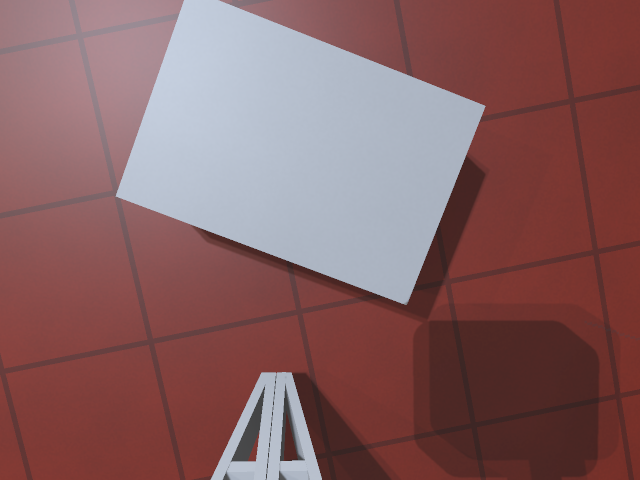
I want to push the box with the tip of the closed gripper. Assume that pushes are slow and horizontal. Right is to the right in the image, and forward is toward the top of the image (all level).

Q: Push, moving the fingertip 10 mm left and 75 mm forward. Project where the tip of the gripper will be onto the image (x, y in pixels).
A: (237, 108)

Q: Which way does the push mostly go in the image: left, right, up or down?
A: up

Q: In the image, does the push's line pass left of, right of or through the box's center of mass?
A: Left of it

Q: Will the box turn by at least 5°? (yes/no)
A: yes

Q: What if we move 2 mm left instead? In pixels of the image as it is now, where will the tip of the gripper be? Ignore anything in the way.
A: (268, 385)

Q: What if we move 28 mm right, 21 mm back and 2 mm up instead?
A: (379, 462)

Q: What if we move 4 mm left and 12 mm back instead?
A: (262, 425)

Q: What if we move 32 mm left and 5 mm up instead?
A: (155, 393)
